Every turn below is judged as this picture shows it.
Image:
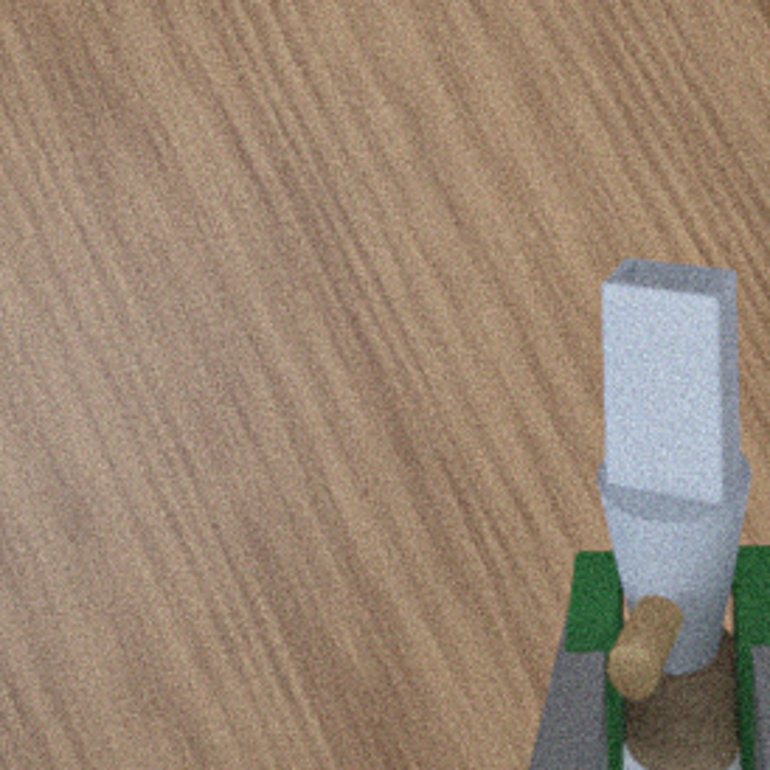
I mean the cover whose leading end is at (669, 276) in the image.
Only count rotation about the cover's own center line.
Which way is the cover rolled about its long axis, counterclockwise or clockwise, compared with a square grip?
Clockwise
